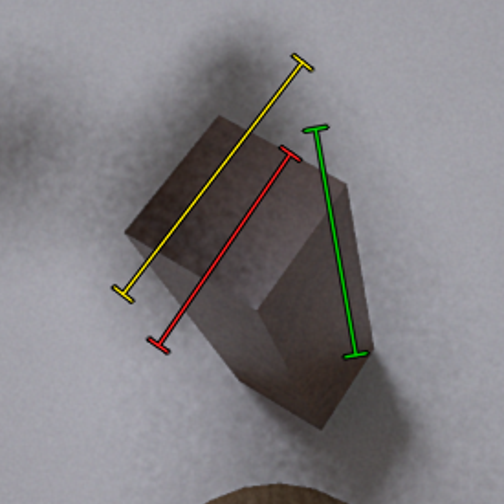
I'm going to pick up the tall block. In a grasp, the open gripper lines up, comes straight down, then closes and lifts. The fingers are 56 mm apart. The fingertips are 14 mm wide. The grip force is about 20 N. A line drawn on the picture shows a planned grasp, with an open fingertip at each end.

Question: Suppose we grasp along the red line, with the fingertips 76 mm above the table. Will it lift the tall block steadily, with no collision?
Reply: Yes
